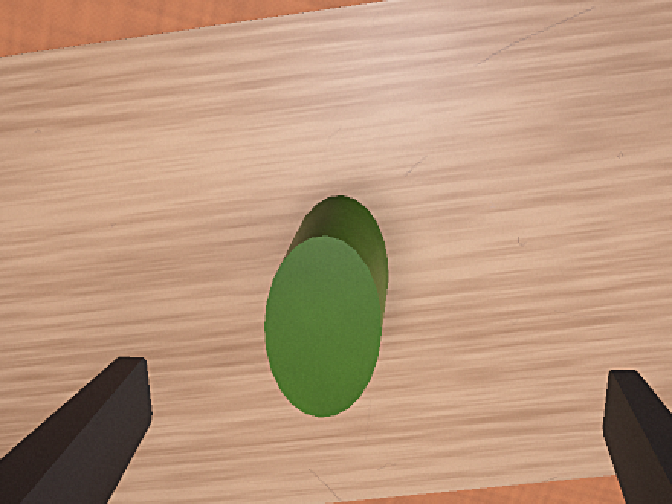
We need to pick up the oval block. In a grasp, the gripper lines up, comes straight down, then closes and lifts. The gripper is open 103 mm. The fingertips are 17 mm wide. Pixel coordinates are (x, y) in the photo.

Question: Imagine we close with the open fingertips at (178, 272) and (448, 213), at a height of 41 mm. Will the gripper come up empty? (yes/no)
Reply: yes
